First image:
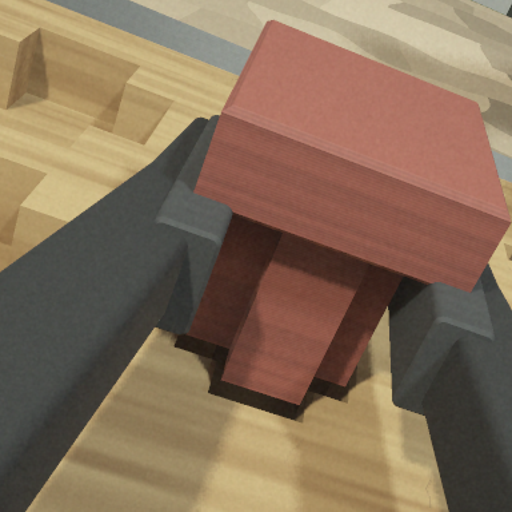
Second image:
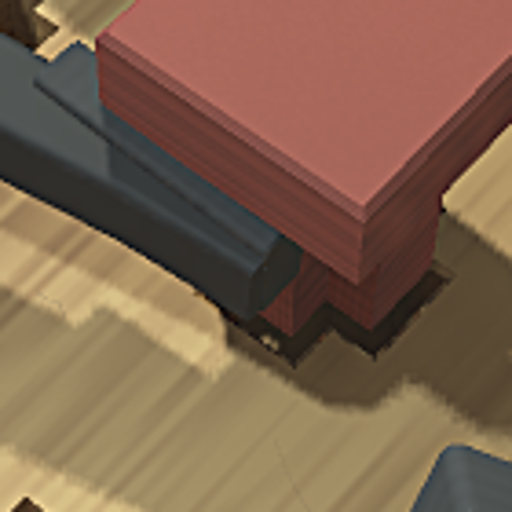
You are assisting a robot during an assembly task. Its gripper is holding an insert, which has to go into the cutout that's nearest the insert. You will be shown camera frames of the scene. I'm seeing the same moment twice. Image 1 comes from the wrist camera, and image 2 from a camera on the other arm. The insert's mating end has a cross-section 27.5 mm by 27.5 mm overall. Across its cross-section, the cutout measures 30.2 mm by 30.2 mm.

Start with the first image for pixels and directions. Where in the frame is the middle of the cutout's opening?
x=270, y=341

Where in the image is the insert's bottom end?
x=272, y=335

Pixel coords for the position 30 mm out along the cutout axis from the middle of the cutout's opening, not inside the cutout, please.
x=333, y=201

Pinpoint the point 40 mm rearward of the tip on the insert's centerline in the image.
x=360, y=138

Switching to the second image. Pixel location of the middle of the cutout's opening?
x=320, y=251

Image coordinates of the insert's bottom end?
x=319, y=241

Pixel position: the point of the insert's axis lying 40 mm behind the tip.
x=333, y=50

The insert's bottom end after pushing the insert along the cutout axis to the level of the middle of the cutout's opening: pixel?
x=318, y=248

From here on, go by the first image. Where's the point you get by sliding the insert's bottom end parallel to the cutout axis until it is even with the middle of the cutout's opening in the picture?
x=269, y=342

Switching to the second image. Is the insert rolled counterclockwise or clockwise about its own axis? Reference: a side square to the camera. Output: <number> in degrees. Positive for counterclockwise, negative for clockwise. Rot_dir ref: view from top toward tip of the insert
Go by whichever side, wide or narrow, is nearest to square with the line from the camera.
-35.3

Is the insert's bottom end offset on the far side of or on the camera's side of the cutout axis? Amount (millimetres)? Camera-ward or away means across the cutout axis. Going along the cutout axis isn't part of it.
far side, 0.5 mm

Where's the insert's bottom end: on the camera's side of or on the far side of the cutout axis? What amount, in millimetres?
far side, 0.5 mm
